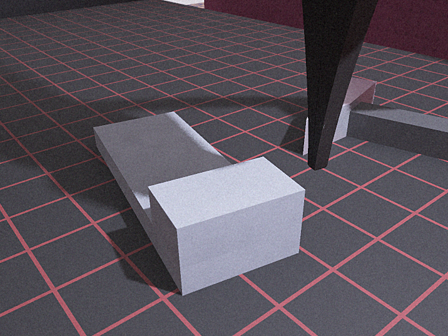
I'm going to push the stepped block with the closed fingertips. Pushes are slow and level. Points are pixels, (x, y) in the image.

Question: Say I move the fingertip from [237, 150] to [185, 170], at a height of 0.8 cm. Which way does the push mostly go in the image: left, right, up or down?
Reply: left

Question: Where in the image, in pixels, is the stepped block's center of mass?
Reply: [186, 183]

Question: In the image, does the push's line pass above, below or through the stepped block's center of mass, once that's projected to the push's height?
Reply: Above it

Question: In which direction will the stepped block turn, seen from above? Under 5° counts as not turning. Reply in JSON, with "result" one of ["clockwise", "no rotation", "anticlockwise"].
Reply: {"result": "anticlockwise"}
